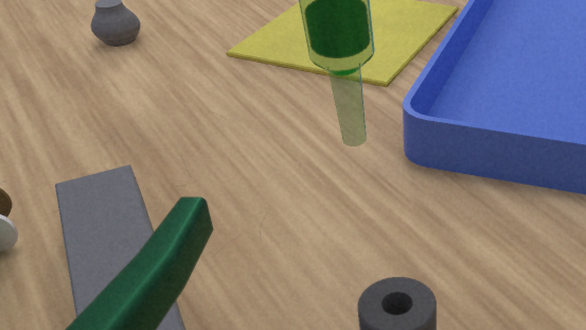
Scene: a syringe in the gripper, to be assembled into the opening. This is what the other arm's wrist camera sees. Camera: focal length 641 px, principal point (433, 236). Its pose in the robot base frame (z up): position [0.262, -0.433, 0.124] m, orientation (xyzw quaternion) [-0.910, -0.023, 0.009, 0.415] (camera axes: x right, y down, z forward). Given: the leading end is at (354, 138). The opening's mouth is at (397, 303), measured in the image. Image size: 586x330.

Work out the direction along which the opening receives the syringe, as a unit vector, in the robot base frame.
[0.00, 0.00, -1.00]
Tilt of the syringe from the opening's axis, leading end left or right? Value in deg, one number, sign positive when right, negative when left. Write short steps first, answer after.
Leading end at (354, 138)
20 mm back along its center line: (341, 51)
If it were straight, that would be at (346, 44)
The difference has a component of 4.4 px left
At about 5.59 px/mm, that's 4.4 / 5.59 = 0.8 mm
Its upper end leans asin(0.8 / 20) = 2° that way, so its leading end points right
Answer: +2
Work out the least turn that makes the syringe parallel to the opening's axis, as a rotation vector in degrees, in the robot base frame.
[-7, 1, 0]
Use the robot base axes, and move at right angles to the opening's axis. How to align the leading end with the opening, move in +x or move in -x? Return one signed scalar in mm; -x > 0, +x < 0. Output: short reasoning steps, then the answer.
Move right ≈ 6.1 mm, along [0.99, 0.16, 0.00]
Move away from the camera ≈ -22.7 mm, along [-0.16, 0.99, 0.00]
x: 6.1 × 0.99 + -22.7 × -0.16 = 9.7 mm
Answer: -9.7
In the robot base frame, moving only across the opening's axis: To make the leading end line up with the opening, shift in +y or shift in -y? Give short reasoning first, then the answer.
Move right ≈ 6.1 mm, along [0.99, 0.16, 0.00]
Move away from the camera ≈ -22.7 mm, along [-0.16, 0.99, 0.00]
y: 6.1 × 0.16 + -22.7 × 0.99 = -21.5 mm
Answer: -y
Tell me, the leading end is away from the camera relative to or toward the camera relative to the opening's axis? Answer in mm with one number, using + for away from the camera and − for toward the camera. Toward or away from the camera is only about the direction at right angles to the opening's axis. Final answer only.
+22.7
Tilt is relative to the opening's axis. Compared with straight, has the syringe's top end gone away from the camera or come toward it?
Toward
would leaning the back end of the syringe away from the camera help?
yes
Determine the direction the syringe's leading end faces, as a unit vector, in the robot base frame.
[0.02, 0.12, -0.99]
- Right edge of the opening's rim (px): (412, 302)
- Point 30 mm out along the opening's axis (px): (391, 182)
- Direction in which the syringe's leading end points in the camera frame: [0.02, 0.67, 0.74]
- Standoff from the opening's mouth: 24.9 mm
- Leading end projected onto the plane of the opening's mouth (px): (363, 232)
